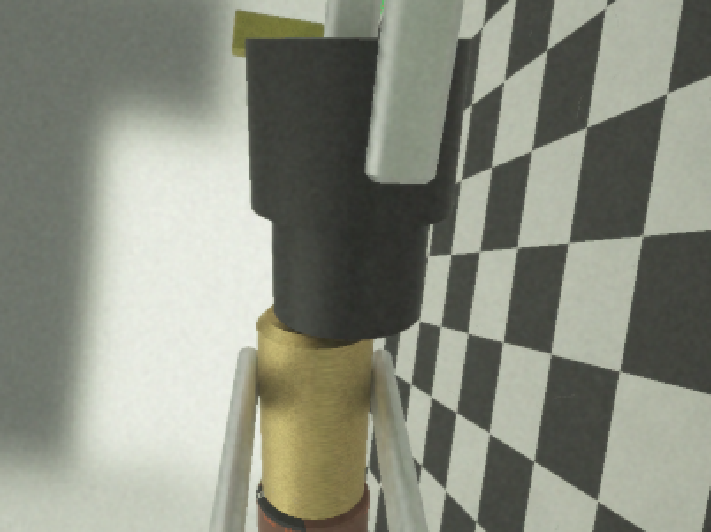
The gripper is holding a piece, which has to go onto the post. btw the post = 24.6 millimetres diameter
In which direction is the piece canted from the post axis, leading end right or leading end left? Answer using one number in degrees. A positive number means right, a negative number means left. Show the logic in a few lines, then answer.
Leading end at (346, 308)
30 mm back along its center line: (352, 157)
If it were straight, that would be at (352, 157)
The difference has a component of 0.0 px right
At about 5.52 px/mm, that's 0.0 / 5.52 = 0.0 mm
Its back end leans asin(0.0 / 30) = 0° that way
Answer: 0
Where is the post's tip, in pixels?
(315, 313)
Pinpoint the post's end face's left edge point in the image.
(266, 312)
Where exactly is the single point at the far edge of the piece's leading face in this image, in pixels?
(345, 281)
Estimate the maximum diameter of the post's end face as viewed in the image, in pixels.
99 px
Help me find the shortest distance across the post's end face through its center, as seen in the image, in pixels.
41 px
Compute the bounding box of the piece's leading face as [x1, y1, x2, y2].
[273, 281, 420, 341]
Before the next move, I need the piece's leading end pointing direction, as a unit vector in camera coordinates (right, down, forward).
[0.00, 0.89, 0.46]
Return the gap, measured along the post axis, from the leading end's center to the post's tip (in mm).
1.9 mm
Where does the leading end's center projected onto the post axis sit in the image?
(315, 305)
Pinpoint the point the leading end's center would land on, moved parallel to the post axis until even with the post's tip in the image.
(346, 316)
